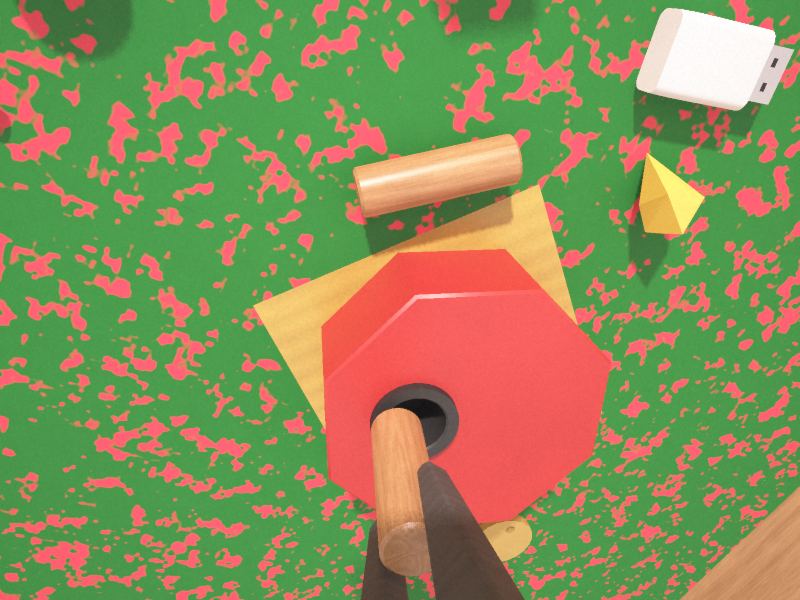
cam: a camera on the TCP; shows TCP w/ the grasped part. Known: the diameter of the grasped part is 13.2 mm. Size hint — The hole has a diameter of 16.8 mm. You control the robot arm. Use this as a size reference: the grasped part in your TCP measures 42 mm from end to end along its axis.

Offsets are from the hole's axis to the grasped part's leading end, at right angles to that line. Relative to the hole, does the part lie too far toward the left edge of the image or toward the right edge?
It lies too far toward the left edge.
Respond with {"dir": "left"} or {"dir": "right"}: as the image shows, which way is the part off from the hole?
{"dir": "left"}
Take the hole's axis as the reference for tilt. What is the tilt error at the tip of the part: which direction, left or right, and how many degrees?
Right, 2.6°
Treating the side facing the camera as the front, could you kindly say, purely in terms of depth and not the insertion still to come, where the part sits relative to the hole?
In front of it
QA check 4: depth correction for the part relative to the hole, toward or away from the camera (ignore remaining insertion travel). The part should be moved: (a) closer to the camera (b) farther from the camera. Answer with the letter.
b
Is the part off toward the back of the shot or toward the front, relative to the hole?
Toward the front
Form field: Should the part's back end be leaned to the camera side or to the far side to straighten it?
The back end should be leaned 5.7° to the far side.
